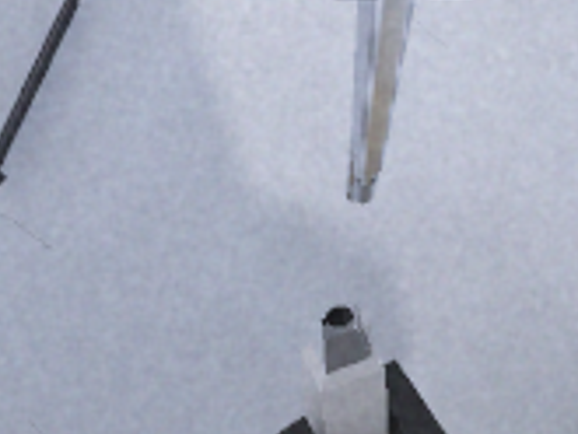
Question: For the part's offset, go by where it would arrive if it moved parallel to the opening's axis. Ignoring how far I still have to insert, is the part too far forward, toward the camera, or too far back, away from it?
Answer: It's too far forward.
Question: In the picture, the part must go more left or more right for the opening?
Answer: More left
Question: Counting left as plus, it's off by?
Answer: -4.5 mm
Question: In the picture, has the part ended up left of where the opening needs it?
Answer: No
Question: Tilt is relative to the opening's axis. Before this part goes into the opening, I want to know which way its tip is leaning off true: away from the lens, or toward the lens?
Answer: Away from the lens
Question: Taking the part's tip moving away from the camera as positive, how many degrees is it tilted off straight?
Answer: 7.3°
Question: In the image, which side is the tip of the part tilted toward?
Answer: Left
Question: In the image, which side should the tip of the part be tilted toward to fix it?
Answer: Right
